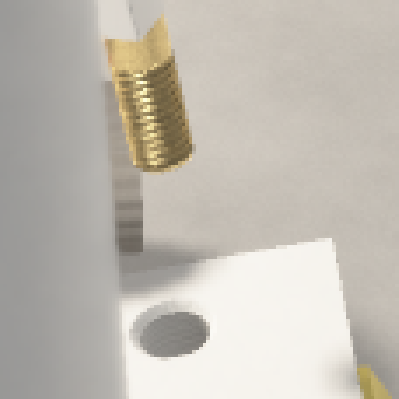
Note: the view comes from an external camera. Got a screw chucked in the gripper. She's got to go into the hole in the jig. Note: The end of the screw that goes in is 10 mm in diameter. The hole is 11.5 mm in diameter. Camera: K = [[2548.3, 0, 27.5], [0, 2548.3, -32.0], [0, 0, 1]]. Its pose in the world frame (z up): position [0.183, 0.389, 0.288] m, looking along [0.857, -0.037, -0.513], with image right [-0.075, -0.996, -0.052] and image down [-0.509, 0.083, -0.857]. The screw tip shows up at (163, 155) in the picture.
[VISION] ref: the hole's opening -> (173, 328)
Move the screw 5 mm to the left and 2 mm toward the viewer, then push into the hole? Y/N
Yes. It's already straight, so go ahead.

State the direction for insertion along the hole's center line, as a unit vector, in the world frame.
[-0.01, -0.16, -0.99]

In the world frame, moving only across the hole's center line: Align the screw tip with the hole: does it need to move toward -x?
yes
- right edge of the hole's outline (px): (208, 320)
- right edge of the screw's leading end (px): (193, 148)
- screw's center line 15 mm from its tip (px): (145, 75)
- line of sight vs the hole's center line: 51 degrees
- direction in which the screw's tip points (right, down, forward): [0.21, 0.84, 0.50]
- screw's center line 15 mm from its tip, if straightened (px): (145, 75)
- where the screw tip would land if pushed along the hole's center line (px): (199, 312)
